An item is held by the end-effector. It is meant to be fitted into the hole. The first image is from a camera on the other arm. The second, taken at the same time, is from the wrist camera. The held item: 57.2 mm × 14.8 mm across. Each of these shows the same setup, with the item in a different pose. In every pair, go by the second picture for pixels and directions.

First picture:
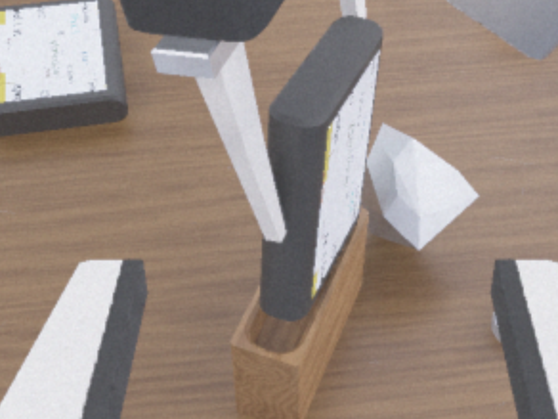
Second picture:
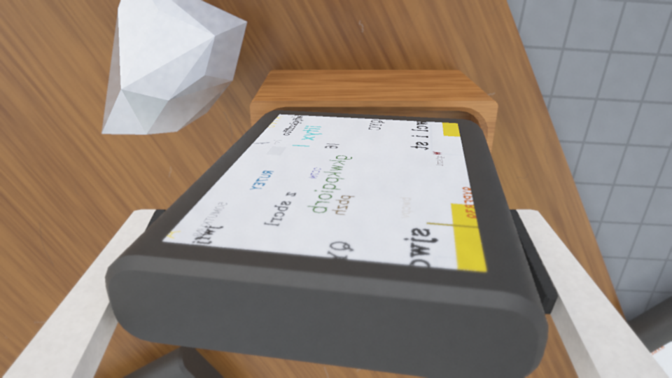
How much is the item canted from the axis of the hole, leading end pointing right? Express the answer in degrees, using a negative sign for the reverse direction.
9.4
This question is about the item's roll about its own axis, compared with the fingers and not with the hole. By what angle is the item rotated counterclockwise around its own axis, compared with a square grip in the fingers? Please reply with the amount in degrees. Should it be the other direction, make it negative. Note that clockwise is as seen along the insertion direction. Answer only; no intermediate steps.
0.0
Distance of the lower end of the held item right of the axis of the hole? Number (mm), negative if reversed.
-1.3
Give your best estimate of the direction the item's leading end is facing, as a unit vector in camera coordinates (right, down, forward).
[0.17, -0.43, 0.89]
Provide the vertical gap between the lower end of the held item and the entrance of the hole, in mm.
5.8 mm

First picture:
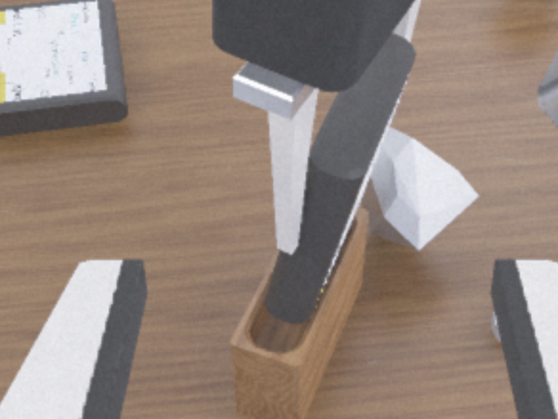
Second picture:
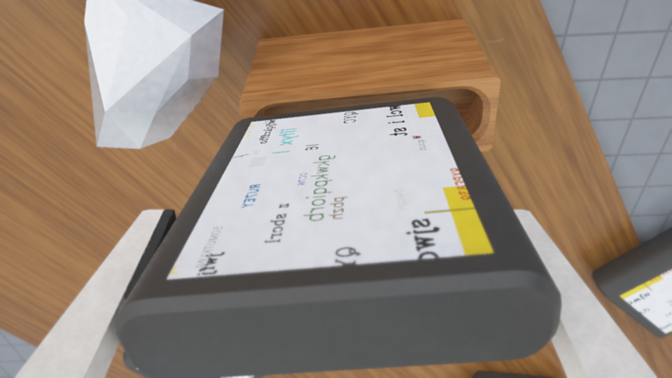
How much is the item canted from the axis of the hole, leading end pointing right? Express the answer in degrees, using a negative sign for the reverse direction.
1.4
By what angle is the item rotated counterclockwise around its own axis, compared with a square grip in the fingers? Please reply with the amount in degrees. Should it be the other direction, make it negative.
7.3
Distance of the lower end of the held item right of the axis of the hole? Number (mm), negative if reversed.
-6.9
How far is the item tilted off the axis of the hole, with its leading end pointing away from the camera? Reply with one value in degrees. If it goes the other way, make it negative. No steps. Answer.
10.9
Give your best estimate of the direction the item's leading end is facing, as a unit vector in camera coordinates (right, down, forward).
[0.04, -0.48, 0.88]
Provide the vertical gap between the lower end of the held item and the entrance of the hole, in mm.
2.7 mm

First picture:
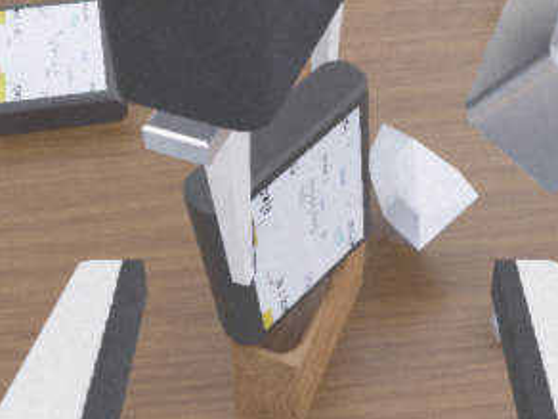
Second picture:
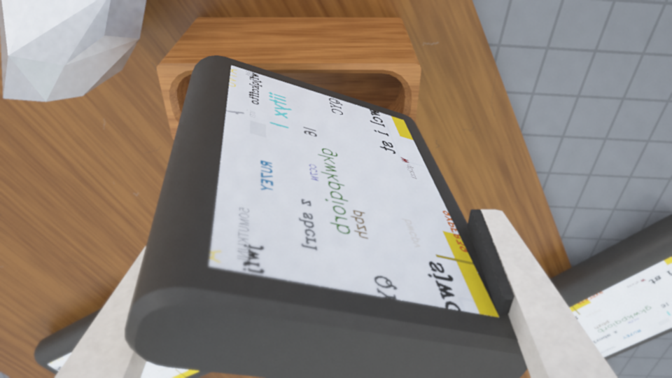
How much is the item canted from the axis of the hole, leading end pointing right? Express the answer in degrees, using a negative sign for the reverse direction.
-7.6
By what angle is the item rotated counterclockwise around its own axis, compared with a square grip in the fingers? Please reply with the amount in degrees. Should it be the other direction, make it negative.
-22.4
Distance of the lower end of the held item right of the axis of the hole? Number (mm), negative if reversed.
4.8
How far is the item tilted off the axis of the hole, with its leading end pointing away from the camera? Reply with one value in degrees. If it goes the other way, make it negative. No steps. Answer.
-1.0
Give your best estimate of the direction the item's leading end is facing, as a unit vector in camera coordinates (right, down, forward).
[-0.13, -0.61, 0.78]
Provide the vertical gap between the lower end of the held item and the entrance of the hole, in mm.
4.6 mm

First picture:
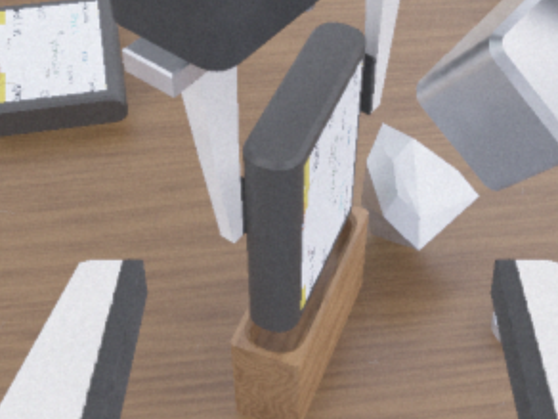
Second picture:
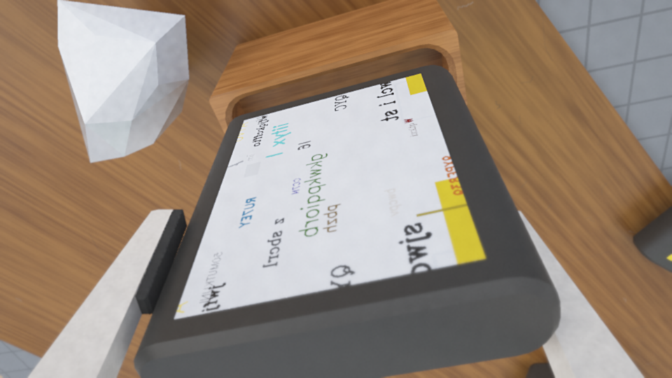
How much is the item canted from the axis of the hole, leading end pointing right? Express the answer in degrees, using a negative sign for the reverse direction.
0.3
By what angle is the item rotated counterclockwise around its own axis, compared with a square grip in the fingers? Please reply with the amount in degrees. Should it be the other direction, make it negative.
16.2
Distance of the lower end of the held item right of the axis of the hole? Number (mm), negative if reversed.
0.1
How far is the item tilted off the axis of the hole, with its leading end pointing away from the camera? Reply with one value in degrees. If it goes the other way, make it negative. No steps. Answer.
0.2
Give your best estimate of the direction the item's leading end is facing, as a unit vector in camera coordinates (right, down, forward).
[0.01, -0.58, 0.81]
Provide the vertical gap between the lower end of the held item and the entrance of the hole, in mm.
6.9 mm

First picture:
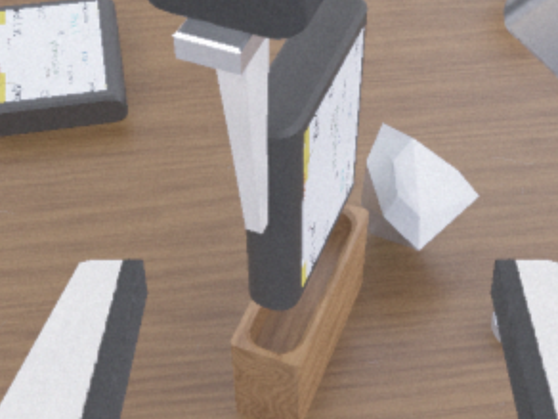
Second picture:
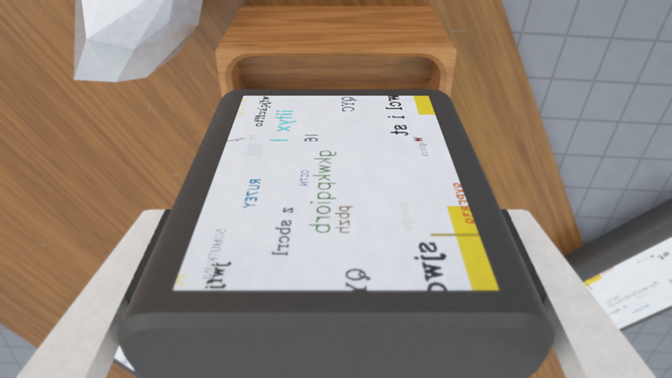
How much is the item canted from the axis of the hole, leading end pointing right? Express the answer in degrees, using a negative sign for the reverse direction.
0.0
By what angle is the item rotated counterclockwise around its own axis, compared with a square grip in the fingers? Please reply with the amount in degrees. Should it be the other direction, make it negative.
0.0
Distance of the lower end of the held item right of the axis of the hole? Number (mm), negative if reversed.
0.0
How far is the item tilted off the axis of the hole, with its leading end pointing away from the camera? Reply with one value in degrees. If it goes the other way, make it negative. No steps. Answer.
0.0
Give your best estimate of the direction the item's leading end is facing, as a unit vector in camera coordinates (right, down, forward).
[0.00, -0.59, 0.81]
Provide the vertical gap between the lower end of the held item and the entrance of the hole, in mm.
17.4 mm
